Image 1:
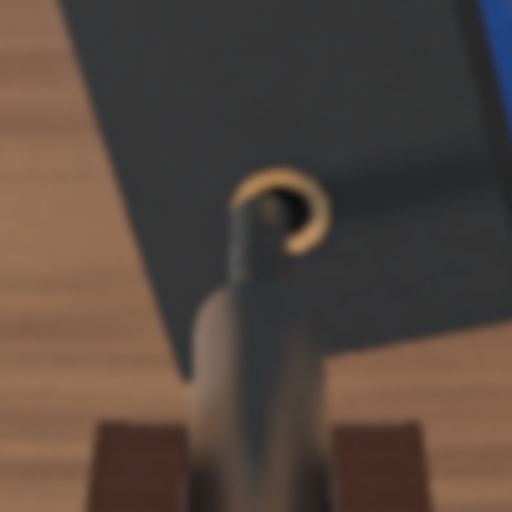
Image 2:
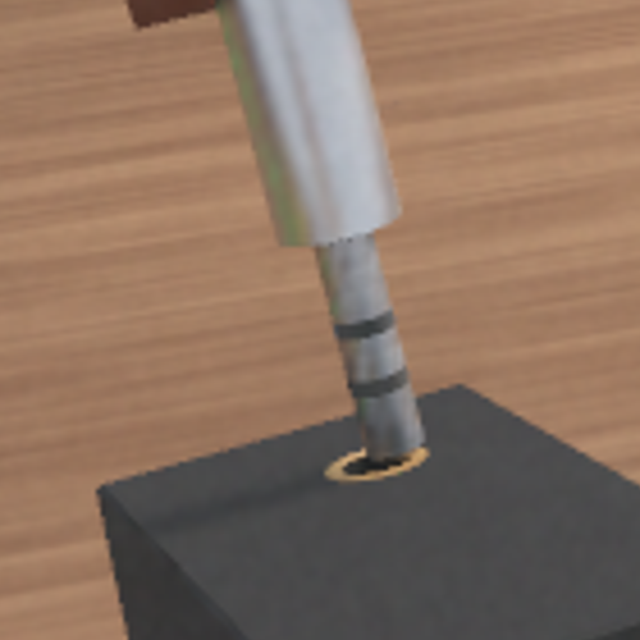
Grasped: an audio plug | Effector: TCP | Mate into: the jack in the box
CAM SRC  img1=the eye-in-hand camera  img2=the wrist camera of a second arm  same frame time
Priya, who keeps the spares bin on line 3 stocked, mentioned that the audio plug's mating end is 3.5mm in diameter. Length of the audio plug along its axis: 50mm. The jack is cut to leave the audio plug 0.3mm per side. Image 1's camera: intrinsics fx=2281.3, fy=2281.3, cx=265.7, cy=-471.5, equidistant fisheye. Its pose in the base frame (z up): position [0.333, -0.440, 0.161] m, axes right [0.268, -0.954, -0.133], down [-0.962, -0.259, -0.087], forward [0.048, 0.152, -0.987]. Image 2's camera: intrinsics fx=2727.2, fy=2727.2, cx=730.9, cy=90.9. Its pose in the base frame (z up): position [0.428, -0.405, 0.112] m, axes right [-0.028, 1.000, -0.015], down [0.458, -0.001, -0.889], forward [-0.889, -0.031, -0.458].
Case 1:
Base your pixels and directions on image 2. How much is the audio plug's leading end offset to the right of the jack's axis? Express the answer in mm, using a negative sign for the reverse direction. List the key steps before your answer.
Tip at (397, 455), jack at (376, 463)
Gap along the axis ≈ 0.2 mm
Pushed straight in, it lands at (398, 458)
Its miss has a component of 21.8 px to the right
Scale that way ≈ 17.5 px/mm
Offset = 21.8 / 17.5 = 1.2 mm
Answer: 1.2

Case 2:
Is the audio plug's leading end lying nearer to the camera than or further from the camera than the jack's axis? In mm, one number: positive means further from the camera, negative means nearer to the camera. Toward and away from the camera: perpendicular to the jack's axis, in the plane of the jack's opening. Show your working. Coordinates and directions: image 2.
Image 2: tip at (397, 455), jack at (376, 463)
Image 1: tip at (260, 213), jack at (280, 212)
Let g be the gap along the axis, d the offset away from image 2's camera, and s the offset to the right in image 2
s ≈ 1.2 mm
In image 2 it looks 0.2 mm out along the axis: 0.96 g + 0.28 d = 0.2
In image 1 it looks 0.2 mm out along the axis: 0.51 g + 0.86 d + 0.06 s = 0.2
Solving: g = 0.2 mm, d = 0.0 mm
Answer: 0.0

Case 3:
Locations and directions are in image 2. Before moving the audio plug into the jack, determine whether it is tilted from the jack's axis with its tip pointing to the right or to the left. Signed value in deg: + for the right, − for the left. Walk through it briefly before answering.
Tip at (397, 455)
20 mm back along its center line: (314, 125)
If it were straight, that would be at (333, 119)
The difference has a component of 19.9 px to the left
At about 17.92 px/mm, that's 19.9 / 17.92 = 1.1 mm
Its tail end leans asin(1.1 / 20) = 3° that way, so its tip points to the right
Answer: 3
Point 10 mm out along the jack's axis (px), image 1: (272, 297)
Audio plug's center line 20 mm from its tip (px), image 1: (260, 390)
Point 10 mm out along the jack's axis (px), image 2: (344, 297)
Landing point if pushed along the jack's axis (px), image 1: (261, 211)

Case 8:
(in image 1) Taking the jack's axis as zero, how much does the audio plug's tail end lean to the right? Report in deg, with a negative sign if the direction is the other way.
3

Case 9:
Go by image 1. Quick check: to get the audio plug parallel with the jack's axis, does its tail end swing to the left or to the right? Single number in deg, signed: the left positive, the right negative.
3
